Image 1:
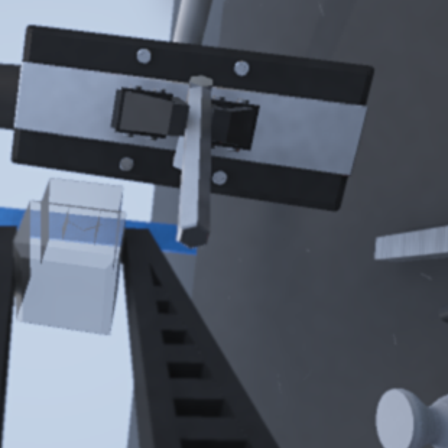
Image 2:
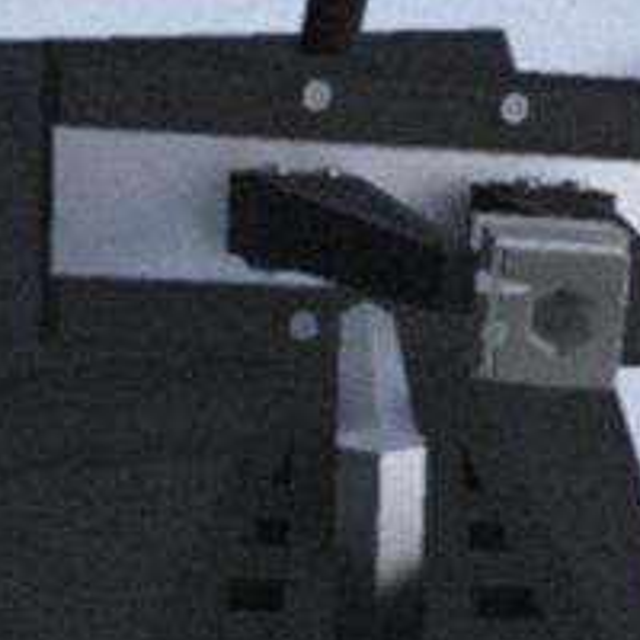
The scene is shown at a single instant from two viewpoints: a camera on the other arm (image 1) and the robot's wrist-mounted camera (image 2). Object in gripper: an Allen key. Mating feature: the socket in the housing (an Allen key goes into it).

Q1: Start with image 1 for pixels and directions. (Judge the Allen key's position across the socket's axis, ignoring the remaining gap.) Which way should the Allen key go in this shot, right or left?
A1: It should go left.

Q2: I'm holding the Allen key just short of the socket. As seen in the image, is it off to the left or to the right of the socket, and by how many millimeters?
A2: To the right, 21 mm

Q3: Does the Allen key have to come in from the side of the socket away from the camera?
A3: Yes
